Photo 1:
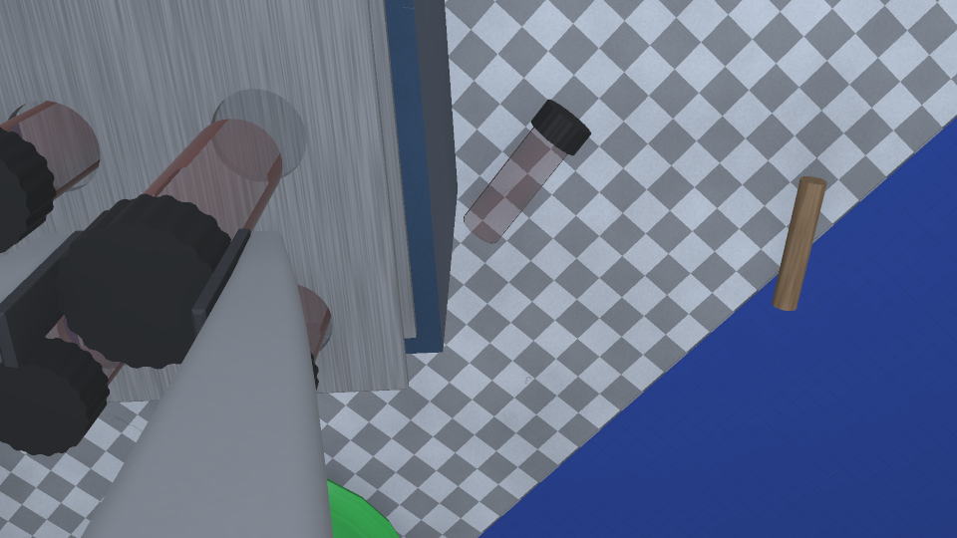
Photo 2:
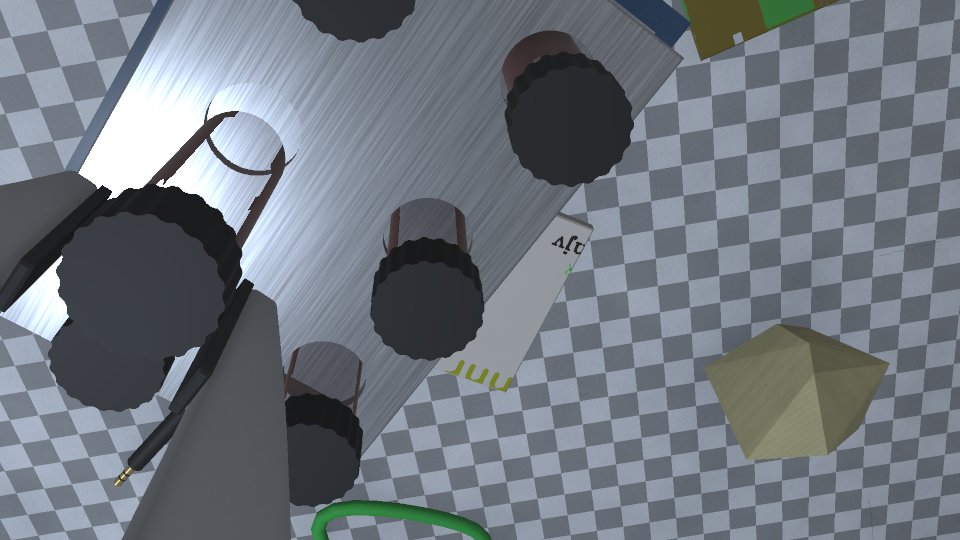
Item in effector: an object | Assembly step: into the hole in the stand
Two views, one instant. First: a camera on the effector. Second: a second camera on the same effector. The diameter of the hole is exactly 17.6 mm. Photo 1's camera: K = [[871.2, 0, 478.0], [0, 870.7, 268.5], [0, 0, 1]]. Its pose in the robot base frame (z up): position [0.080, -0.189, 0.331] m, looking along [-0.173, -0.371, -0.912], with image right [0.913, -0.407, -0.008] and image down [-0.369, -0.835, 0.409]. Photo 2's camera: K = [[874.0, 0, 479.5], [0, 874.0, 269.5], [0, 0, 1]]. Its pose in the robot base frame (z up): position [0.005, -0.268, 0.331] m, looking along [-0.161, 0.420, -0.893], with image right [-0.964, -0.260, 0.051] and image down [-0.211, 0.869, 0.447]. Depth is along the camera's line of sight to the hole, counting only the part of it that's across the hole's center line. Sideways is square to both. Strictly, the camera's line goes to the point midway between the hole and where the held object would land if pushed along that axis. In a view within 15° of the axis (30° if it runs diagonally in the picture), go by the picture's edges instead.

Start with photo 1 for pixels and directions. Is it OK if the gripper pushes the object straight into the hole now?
Not yet. Swing the object's back end 2 deg left, pivoting on its tip. Then slide it straight in.
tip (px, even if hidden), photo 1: (238,161)
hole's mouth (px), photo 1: (258,136)
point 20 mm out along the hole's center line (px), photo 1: (229,169)
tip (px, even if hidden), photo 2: (241,153)
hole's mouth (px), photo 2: (253,130)
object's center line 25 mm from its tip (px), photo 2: (202,206)
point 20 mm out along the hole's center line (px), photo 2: (230,168)
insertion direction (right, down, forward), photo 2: [-0.05, -0.45, 0.89]
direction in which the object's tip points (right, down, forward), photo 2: [-0.03, -0.42, 0.91]
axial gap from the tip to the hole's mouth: 13.7 mm
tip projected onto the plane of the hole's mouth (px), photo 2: (255,129)
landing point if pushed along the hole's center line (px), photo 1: (257,138)
